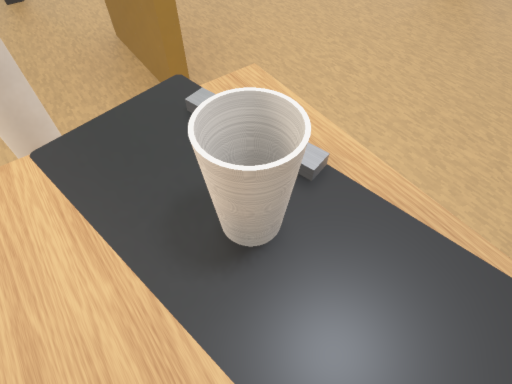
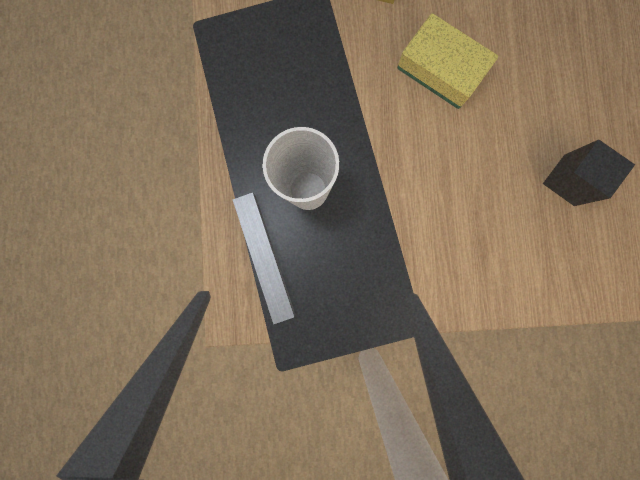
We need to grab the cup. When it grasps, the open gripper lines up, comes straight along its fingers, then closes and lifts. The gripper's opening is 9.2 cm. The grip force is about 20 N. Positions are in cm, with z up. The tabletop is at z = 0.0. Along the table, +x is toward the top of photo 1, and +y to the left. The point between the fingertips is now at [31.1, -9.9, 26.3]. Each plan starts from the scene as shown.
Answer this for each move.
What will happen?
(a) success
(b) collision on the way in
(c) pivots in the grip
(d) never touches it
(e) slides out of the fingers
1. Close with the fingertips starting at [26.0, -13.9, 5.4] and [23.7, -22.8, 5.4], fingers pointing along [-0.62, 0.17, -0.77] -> e
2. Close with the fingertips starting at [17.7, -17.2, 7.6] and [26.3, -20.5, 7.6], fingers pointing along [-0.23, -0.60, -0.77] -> a
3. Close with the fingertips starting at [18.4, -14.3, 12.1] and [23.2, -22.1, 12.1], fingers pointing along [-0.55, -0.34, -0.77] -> d
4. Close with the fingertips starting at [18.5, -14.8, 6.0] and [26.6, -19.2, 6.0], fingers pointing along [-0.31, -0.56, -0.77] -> a
